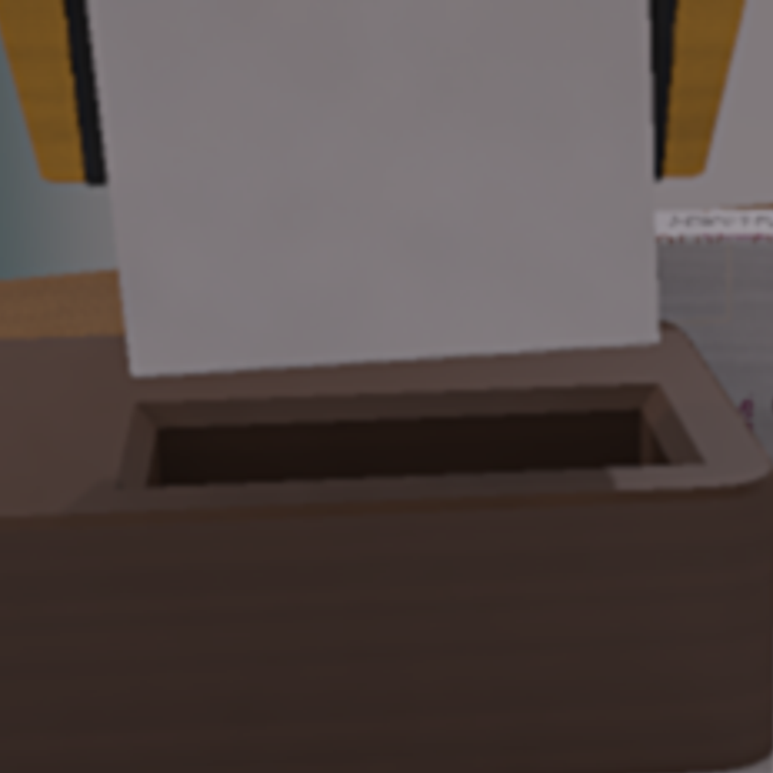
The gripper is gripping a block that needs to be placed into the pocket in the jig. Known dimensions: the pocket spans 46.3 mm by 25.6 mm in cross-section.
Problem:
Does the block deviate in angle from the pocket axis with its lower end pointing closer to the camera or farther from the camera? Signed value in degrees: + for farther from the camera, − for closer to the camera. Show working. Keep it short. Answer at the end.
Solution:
If it were straight, the block would be seen about 77° from end-on
It's seen about 78° from end-on
Its tail end leans 78 - 77 = 1° farther from the camera, so its lower end points closer to the camera
=> -1

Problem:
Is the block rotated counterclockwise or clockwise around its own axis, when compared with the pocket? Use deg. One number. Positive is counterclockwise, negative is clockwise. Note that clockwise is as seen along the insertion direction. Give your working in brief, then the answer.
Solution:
Across its lower end, its midline runs from [140, 348] to [642, 316]
Matched to the pocket, that would run from [140, 348] to [642, 316]
So it's rolled about 0°
=> 0

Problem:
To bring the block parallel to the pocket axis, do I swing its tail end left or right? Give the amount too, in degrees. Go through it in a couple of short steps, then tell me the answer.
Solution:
Lower end at [393, 332]
20 mm back along its center line: [375, 91]
If it were straight, that would be at [382, 91]
The difference has a component of 7.2 px left
At about 12.14 px/mm, that's 7.2 / 12.14 = 0.6 mm
Its tail end leans asin(0.6 / 20) = 2° that way, so its lower end points right
=> Right, 2°

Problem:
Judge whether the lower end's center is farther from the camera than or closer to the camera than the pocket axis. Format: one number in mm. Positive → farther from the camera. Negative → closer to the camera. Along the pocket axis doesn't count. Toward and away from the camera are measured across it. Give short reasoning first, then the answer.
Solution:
Lower end at [393, 332], pocket at [406, 432]
Gap along the axis ≈ 10.8 mm
Pushed straight in, it lands at [399, 454]
Its miss has a component of 22.6 px closer to the camera
Scale that way ≈ 2.95 px/mm
Offset = 22.6 / 2.95 = 7.7 mm
=> -7.7

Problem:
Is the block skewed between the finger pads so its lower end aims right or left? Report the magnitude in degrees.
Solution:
Right, 3°

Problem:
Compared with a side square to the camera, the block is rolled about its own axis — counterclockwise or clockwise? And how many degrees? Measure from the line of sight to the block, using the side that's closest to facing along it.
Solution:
Counterclockwise, 1°

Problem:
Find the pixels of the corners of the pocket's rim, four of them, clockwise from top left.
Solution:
[154, 406], [641, 388], [680, 459], [140, 481]

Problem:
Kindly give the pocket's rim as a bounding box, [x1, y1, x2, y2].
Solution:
[140, 388, 680, 481]

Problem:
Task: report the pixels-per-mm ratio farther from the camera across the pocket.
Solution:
2.9

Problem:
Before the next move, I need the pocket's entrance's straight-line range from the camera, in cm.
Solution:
22.5 cm
